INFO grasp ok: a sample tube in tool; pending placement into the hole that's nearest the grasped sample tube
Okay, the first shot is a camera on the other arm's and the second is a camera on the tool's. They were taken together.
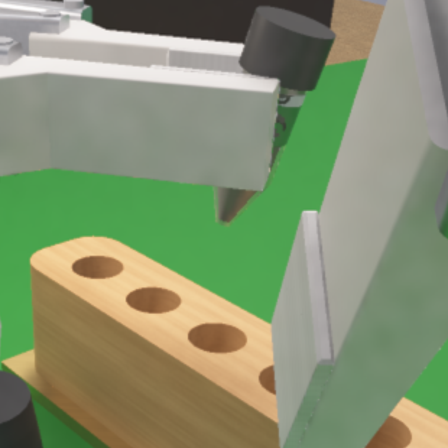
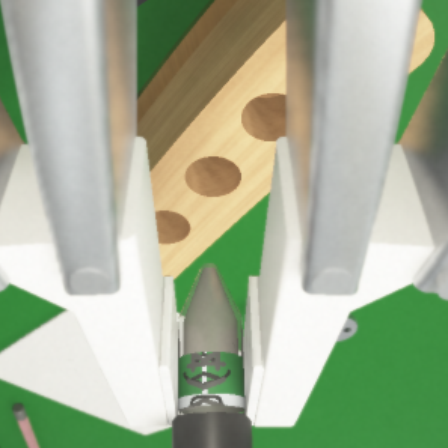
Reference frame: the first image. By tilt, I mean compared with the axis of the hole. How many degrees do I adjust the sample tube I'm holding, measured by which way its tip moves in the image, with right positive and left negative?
14°
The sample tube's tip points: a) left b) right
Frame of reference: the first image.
a
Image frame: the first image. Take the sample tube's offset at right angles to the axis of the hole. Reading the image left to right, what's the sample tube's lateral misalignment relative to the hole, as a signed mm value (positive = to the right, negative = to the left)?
-1.0 mm
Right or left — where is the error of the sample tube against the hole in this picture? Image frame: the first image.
Left
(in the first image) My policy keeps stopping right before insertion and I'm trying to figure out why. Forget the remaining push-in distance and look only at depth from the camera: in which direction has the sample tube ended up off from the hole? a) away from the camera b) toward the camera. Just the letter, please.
b
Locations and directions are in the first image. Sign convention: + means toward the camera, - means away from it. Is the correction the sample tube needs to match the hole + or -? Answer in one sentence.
The correction is -.
